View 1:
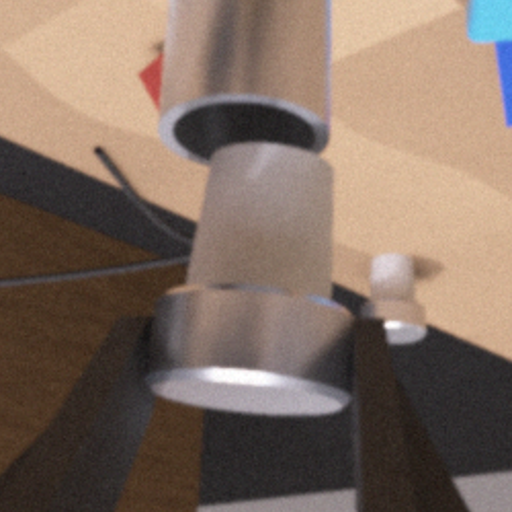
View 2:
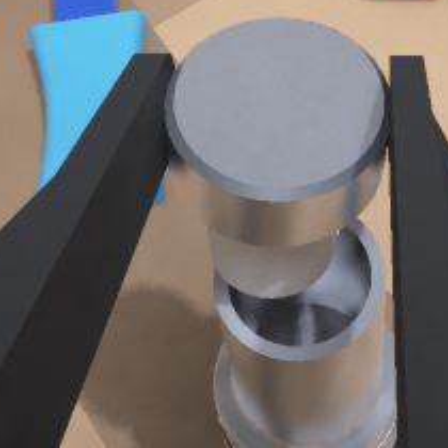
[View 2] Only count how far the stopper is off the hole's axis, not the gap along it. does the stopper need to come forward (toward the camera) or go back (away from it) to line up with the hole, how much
forward, 4.0 mm

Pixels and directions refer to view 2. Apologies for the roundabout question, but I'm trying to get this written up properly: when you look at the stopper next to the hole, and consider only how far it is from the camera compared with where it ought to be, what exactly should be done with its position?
Move it closer to the camera

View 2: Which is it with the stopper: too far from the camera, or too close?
Too far from the camera, 4.0 mm.

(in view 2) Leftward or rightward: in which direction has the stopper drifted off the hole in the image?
Leftward

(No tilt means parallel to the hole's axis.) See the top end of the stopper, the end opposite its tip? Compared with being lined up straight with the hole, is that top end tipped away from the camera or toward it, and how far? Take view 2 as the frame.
Away from the camera, 3 degrees.

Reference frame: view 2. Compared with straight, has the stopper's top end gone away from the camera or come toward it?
Away

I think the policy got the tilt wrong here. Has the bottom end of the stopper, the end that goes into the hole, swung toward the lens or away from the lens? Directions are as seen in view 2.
toward

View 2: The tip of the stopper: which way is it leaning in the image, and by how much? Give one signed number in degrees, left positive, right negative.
5°

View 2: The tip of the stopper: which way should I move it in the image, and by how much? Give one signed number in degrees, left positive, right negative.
-5°
